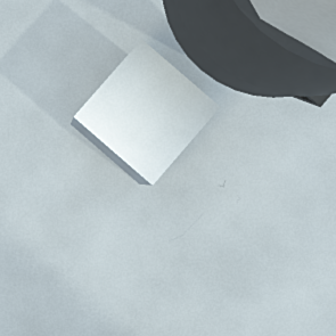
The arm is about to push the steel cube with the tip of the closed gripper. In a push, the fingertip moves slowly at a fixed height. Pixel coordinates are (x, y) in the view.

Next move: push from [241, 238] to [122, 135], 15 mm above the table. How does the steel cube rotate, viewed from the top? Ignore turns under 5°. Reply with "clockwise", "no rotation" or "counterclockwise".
clockwise
